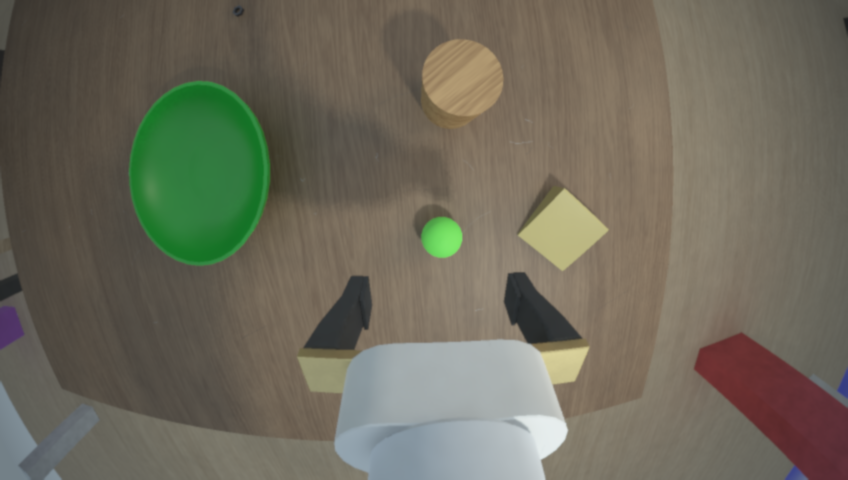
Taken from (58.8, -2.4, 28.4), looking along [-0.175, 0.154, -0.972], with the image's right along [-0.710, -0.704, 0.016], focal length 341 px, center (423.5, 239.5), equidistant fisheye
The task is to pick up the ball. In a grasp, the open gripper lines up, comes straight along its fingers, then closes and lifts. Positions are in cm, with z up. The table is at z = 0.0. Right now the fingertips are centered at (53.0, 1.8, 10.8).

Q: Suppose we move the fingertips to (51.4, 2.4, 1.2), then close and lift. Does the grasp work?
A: No

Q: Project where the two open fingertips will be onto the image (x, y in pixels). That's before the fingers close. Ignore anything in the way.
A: (396, 264) and (486, 262)
